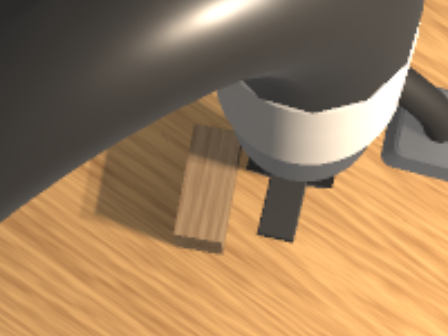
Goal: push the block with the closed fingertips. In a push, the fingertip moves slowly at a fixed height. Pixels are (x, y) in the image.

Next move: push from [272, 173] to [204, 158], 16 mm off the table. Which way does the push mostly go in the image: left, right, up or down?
left

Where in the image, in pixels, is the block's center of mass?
[208, 189]

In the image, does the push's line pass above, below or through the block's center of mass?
Above it

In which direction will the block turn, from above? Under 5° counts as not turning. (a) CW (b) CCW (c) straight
b
